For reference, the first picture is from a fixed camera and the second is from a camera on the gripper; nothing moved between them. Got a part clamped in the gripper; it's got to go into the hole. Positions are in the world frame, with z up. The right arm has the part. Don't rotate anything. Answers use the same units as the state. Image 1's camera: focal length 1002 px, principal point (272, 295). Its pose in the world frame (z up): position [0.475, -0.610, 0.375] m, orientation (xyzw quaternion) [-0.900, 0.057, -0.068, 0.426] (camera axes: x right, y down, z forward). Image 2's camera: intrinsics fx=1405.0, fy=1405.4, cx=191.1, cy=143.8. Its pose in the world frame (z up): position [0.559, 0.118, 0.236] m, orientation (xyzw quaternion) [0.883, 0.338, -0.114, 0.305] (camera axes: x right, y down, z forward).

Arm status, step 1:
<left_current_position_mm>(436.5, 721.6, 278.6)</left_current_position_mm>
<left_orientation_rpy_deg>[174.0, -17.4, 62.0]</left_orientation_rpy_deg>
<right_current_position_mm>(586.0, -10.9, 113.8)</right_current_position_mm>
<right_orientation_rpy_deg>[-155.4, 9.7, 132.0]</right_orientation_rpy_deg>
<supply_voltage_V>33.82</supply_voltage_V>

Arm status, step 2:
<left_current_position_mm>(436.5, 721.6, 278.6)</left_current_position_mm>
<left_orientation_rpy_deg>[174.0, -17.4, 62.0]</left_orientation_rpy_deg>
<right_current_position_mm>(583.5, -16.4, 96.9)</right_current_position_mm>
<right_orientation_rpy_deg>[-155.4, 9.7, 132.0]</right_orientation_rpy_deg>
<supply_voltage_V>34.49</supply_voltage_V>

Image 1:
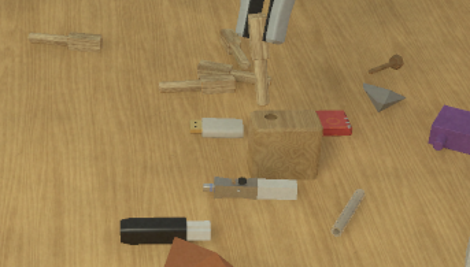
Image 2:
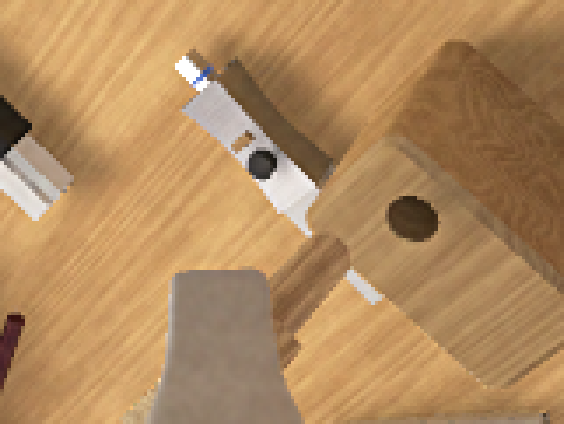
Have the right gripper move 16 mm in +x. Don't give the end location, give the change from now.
(16.0, 0.0, 0.0)
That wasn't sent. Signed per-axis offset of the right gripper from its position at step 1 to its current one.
(-2.5, -5.5, -16.9)
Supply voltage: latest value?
34.49 V
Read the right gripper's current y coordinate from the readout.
-16.4 mm
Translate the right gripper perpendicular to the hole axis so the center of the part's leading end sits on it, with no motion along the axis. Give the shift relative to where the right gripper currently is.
(7.5, 7.1, 0.0)
